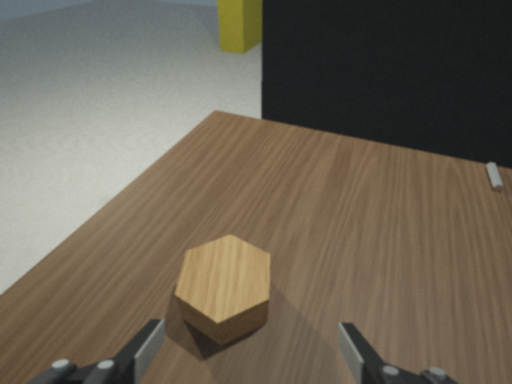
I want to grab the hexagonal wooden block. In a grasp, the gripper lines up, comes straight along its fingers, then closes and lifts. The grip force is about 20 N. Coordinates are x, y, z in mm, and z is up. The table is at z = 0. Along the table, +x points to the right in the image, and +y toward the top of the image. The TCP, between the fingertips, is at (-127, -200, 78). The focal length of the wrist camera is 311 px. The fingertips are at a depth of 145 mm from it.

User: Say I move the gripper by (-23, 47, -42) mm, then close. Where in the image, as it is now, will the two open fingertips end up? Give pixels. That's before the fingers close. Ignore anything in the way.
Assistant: (157, 291) and (278, 293)

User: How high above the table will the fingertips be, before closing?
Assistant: 35 mm

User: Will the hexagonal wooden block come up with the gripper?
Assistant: No

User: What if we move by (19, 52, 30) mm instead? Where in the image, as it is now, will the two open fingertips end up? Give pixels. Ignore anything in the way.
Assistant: (210, 206) and (363, 208)

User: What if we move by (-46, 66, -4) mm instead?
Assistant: (116, 230) and (243, 232)

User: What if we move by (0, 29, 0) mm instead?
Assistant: (176, 277) and (327, 280)

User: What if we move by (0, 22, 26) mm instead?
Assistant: (164, 257) and (338, 259)

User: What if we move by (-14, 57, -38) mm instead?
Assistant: (173, 274) and (291, 276)

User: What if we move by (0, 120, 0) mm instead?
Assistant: (199, 174) and (306, 176)
